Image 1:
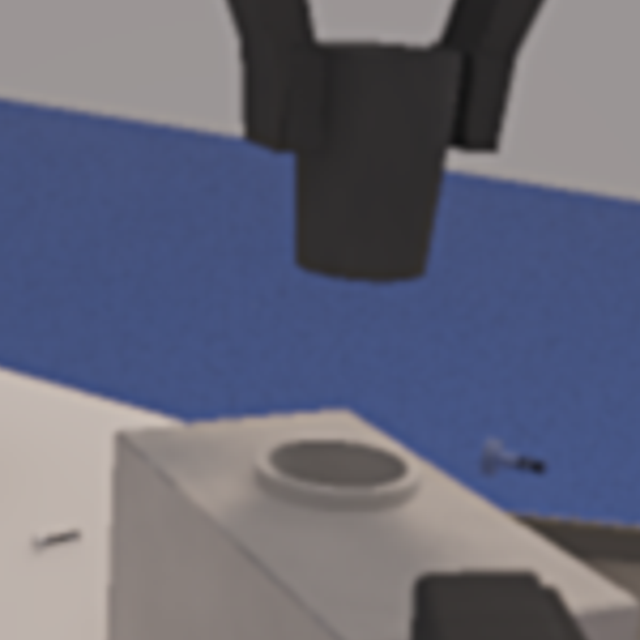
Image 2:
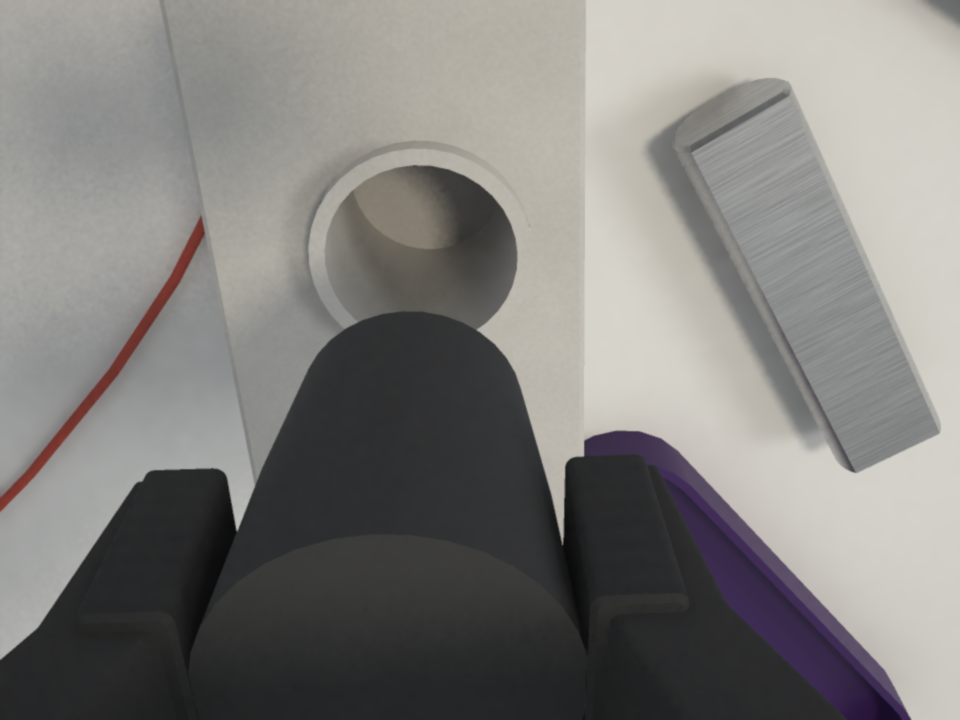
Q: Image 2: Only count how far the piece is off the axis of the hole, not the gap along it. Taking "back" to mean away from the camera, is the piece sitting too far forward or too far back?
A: too far back
